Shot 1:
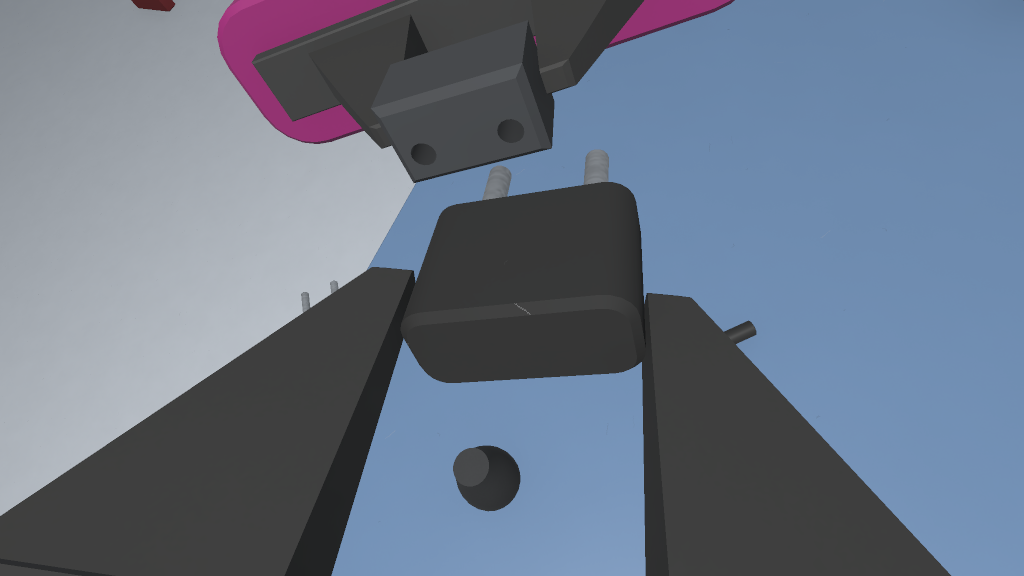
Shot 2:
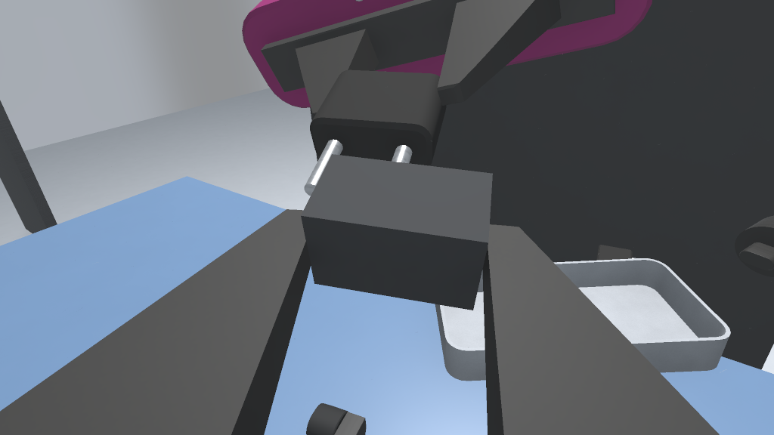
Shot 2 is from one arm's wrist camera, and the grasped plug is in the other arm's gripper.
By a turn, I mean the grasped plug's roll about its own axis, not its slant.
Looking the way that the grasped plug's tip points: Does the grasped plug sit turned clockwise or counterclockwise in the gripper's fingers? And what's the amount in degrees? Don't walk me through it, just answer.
counterclockwise, 15.9°
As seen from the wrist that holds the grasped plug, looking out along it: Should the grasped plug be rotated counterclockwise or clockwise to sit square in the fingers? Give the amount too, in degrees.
clockwise, 15.9°
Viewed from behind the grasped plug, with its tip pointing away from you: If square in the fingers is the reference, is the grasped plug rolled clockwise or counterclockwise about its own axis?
counterclockwise
